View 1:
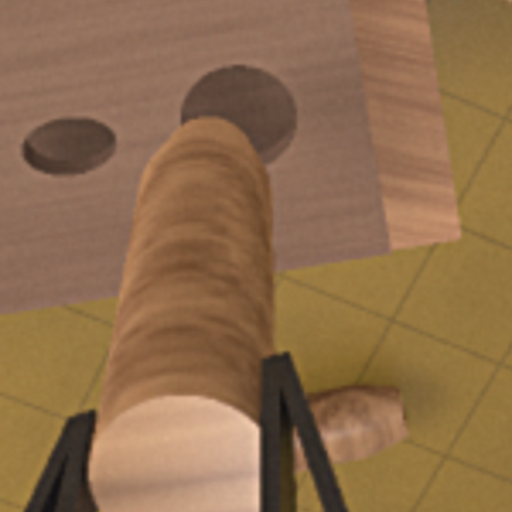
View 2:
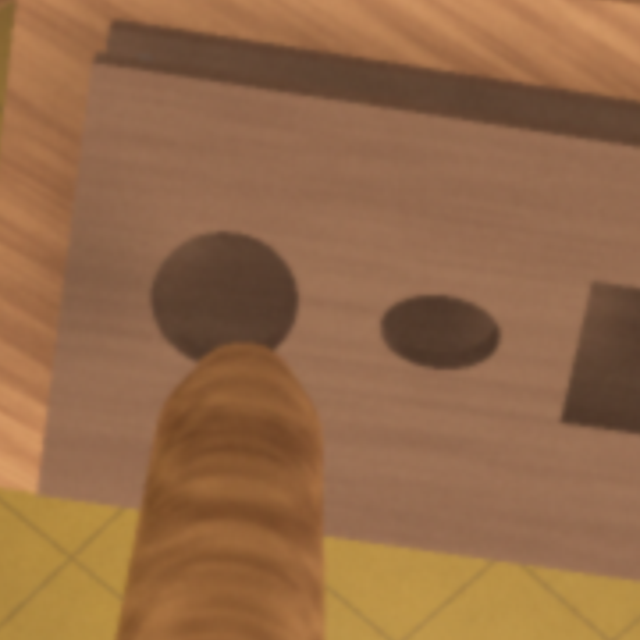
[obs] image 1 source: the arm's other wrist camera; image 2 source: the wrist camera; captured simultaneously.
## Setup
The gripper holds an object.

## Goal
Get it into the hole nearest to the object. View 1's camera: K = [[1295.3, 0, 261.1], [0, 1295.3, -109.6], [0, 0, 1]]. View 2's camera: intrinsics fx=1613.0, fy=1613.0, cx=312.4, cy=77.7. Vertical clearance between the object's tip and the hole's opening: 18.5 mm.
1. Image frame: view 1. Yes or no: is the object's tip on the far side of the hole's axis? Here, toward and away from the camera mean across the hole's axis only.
No

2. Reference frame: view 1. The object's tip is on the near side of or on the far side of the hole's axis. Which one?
Near side

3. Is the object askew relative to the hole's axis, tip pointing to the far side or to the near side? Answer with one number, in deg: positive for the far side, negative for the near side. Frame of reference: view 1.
-0.2

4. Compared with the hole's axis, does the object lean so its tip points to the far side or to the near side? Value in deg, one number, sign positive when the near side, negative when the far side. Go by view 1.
0.2
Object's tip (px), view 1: (208, 156)
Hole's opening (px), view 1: (239, 119)
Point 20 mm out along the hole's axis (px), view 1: (236, 177)
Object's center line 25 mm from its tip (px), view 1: (201, 244)
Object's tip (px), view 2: (243, 392)
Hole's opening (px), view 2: (224, 300)
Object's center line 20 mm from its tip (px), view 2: (235, 474)
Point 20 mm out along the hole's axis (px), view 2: (216, 367)
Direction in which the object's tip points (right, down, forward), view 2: [0.00, -0.28, 0.96]
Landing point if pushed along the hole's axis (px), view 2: (248, 328)
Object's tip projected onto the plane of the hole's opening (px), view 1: (213, 104)
